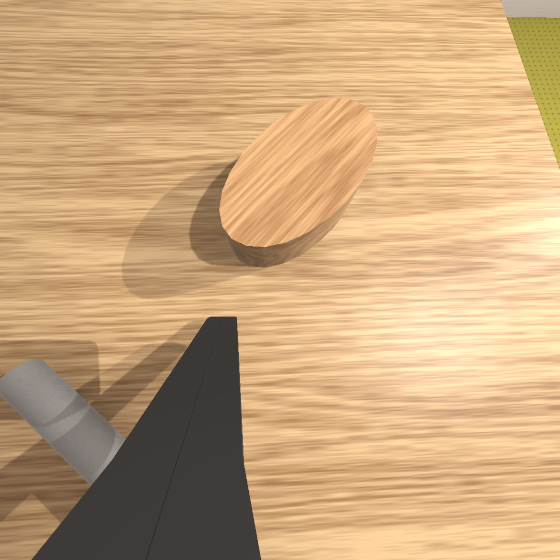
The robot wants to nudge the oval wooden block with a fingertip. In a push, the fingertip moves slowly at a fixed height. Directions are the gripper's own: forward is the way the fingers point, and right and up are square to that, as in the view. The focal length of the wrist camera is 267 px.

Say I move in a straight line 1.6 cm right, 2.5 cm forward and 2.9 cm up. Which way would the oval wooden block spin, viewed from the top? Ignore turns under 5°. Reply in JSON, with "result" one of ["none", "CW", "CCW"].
{"result": "none"}

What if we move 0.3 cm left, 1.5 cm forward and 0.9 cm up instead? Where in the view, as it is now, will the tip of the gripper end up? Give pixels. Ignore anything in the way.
(220, 286)

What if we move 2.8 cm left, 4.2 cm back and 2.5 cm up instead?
(86, 336)
